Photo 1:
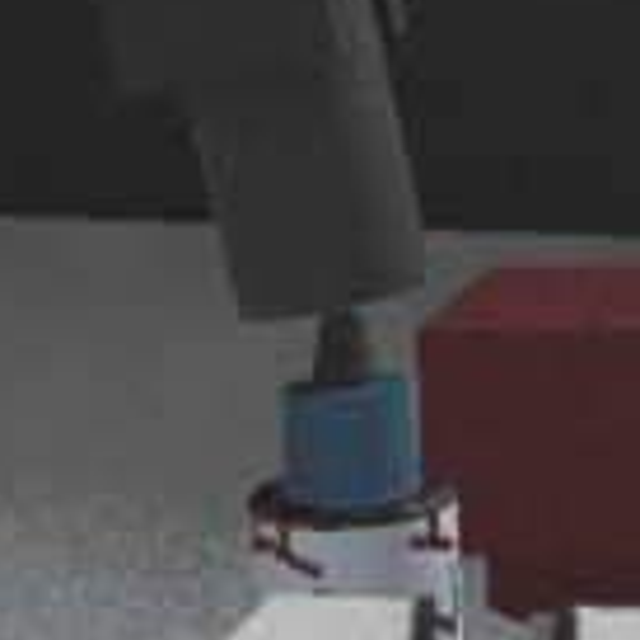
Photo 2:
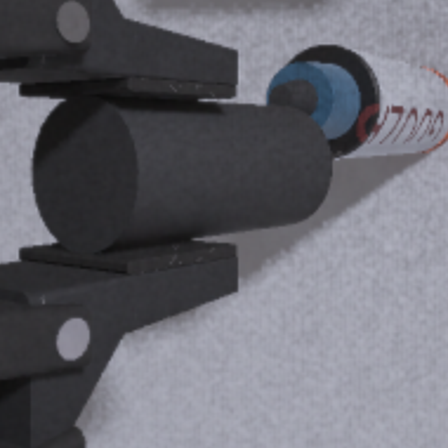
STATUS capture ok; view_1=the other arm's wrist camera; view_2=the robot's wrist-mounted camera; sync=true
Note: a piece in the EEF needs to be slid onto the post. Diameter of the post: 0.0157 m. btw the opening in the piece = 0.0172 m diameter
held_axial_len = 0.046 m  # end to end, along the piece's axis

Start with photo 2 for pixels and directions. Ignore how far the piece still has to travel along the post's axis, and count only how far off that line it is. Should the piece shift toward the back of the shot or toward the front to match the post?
Toward the back

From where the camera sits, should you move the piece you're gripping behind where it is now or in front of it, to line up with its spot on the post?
Behind

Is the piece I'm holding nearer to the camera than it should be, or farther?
It's nearer than it should be.

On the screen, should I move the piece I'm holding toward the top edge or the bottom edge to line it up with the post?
top

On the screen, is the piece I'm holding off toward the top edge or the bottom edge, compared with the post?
bottom

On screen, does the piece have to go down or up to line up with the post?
Up

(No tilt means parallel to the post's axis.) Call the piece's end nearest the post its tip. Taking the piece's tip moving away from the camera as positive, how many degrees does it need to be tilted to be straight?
10°

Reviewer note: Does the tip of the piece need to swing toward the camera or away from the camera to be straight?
The tip needs to swing 10° away from the camera.
